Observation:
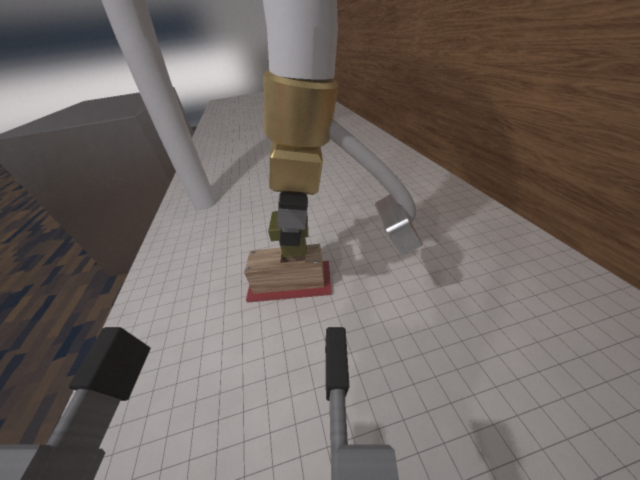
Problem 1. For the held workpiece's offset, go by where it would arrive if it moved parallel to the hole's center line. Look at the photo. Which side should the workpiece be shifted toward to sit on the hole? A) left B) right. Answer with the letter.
A
